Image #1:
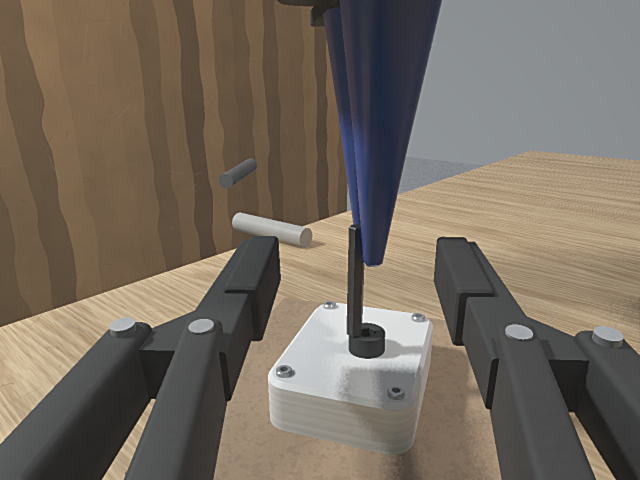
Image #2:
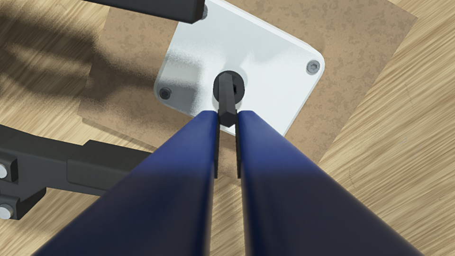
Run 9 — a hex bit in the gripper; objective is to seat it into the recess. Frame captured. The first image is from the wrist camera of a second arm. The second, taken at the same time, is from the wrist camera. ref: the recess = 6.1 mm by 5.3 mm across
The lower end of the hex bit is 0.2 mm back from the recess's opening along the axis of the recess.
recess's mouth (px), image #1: (366, 331)
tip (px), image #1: (354, 333)
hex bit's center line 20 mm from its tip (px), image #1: (355, 275)
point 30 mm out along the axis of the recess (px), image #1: (368, 243)
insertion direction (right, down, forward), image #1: [0.01, 0.95, 0.33]
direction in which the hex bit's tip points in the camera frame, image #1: [0.00, 0.95, 0.30]
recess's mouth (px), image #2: (228, 90)
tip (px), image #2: (225, 79)
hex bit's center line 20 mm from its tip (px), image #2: (226, 98)
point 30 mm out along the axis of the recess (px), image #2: (229, 123)
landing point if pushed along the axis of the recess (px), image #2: (225, 79)
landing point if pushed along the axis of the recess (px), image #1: (354, 334)
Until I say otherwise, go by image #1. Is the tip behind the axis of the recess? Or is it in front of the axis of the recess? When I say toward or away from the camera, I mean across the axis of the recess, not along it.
in front
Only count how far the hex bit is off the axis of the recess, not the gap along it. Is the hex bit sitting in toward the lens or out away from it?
in
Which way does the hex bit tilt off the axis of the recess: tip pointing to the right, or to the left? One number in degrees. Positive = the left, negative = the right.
0.8
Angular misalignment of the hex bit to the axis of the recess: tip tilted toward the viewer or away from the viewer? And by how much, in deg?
1.4° toward
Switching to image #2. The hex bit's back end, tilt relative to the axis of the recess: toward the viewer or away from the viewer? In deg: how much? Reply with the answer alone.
1.1° away
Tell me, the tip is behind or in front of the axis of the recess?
in front
